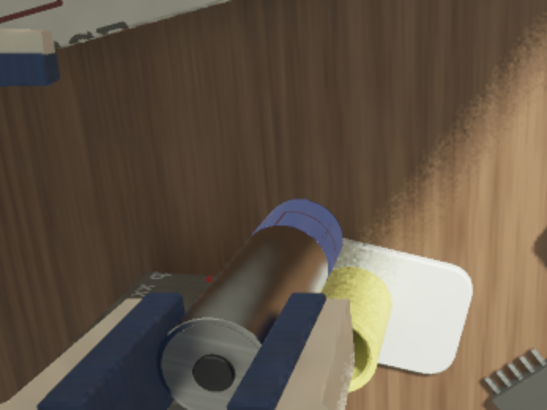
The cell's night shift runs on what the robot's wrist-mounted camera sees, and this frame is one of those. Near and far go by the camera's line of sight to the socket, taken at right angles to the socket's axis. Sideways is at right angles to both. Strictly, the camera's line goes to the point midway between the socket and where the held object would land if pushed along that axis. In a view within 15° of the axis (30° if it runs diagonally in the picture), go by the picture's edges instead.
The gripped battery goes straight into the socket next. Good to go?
No. Shift the gripped battery 21.6 mm right and 35.5 mm away from the camera. Then slide it straight in.
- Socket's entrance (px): (332, 355)
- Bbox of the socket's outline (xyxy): [296, 324, 367, 385]
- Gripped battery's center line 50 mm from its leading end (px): (248, 320)
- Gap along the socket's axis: 8.3 mm
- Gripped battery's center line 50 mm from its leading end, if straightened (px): (246, 324)
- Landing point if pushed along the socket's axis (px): (311, 225)
